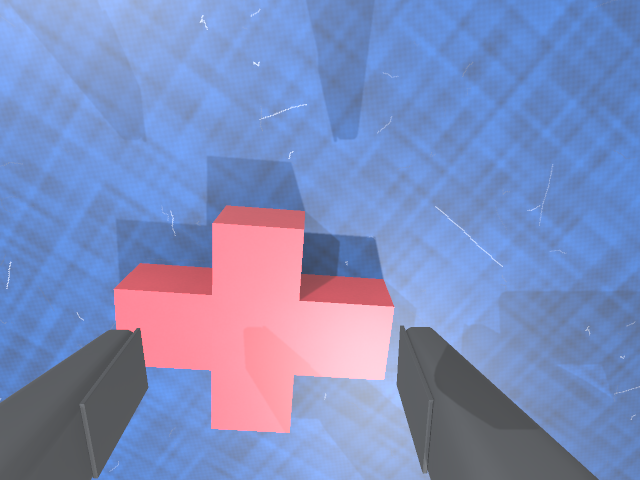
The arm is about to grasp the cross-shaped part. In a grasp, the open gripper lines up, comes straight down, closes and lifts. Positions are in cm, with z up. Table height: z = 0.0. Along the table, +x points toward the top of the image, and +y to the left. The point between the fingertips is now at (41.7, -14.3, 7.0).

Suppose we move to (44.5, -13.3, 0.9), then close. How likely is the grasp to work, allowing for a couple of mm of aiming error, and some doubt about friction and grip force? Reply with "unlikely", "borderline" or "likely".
borderline

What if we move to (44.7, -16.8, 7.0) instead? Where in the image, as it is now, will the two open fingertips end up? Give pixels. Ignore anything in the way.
(241, 241) and (514, 239)

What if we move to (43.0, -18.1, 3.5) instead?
(303, 257) and (500, 256)
